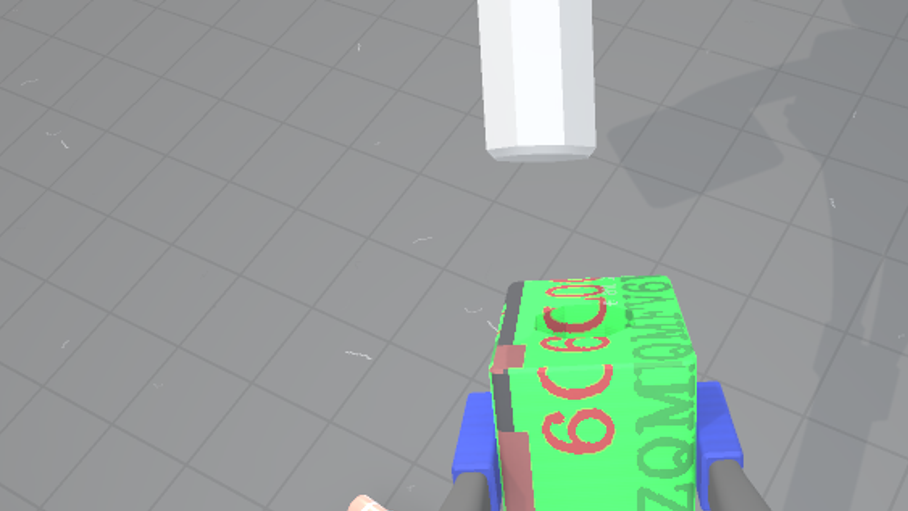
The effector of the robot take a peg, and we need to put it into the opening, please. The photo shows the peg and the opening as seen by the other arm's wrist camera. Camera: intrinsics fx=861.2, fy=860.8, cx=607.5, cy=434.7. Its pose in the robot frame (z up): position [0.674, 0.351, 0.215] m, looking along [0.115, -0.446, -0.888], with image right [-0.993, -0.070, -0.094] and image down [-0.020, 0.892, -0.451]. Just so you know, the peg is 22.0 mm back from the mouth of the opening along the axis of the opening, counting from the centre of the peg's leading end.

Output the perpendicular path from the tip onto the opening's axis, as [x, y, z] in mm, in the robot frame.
[-4.4, -0.4, -0.3]

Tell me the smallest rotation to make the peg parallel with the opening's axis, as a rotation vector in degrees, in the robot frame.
[-14, -1, -1]

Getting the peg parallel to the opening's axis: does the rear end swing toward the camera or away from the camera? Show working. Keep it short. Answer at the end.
If it were straight, the peg would be seen about 81° from end-on
It's seen about 95° from end-on
Its rear end leans 95 - 81 = 14° away from the camera, so its tip points toward the camera
Answer: Toward

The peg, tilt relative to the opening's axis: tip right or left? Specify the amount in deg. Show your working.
Tip at (541, 158)
10 mm back along its center line: (538, 74)
If it were straight, that would be at (536, 73)
The difference has a component of 1.7 px right
At about 8.07 px/mm, that's 1.7 / 8.07 = 0.2 mm
Its rear end leans asin(0.2 / 10) = 1° that way, so its tip points left
Answer: 1° left

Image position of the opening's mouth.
(584, 320)

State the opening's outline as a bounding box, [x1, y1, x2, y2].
[534, 304, 635, 338]

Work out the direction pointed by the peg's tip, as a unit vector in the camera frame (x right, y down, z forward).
[0.03, 0.97, 0.23]

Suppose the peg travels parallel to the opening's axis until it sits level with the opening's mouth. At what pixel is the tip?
(553, 321)
